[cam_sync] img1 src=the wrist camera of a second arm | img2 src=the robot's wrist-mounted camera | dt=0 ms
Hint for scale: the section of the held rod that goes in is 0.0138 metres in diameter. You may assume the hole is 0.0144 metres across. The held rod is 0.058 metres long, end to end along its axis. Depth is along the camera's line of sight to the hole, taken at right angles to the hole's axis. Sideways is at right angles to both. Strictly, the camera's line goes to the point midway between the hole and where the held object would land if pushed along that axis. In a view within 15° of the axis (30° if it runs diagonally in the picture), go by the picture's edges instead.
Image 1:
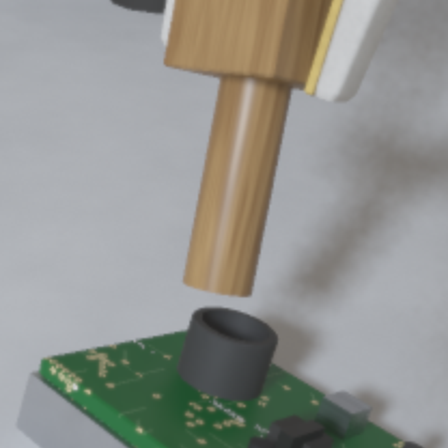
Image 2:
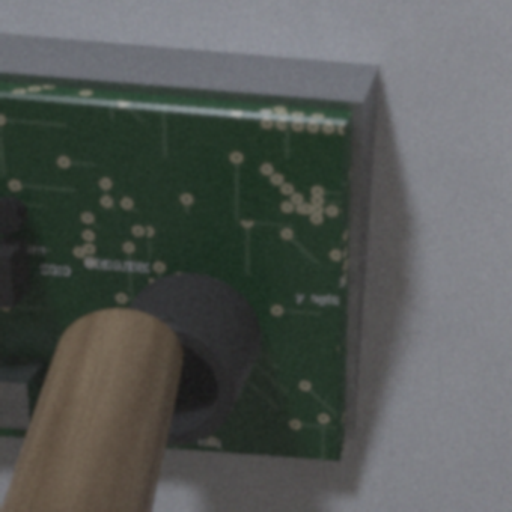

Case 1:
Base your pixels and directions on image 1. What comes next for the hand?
Swing the held rod's tail end 6 deg right and 11 deg closer to the camera, pivoting on its tip. Move the held rod 5.6 mm right and 9.9 mm farther from the camera. Then slide it straight in.
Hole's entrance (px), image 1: [235, 325]
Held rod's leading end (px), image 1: [216, 288]
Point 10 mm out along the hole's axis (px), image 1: [248, 282]
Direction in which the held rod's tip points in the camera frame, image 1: [-0.16, 0.98, 0.14]
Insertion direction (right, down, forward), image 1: [-0.20, 0.92, 0.34]
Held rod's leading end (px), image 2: [120, 356]
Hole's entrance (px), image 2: [162, 386]
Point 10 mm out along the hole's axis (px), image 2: [133, 436]
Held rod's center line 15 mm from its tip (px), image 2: [94, 450]
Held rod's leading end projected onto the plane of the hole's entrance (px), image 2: [152, 309]
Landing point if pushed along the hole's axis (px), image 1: [203, 334]
